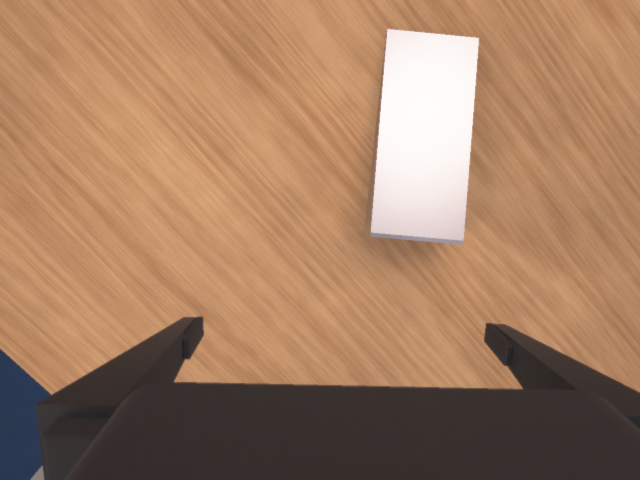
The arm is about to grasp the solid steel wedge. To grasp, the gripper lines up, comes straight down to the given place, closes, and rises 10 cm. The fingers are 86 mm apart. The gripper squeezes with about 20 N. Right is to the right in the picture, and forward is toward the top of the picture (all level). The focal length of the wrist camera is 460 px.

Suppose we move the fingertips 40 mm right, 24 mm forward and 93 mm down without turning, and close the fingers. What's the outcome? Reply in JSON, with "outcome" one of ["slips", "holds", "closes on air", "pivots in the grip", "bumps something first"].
{"outcome": "holds"}
